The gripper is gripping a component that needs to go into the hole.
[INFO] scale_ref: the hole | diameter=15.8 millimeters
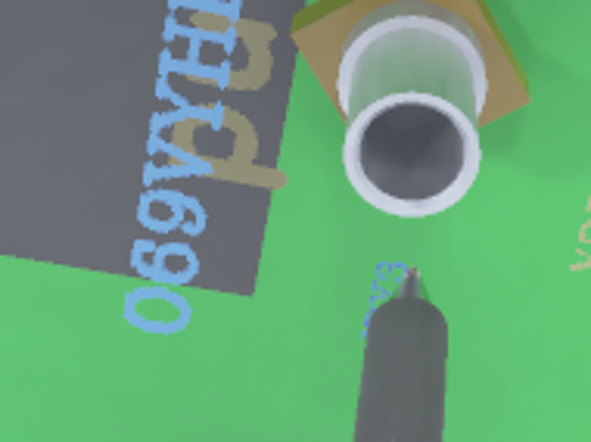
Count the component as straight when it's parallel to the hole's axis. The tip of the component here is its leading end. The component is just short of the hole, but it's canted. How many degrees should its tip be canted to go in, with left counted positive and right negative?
+2°
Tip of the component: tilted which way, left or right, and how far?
2° to the right
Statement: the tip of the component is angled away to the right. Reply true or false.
true
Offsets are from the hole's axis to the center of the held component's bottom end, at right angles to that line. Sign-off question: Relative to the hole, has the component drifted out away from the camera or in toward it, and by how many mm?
Out away from the camera, 5.2 mm
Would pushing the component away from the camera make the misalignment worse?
Yes
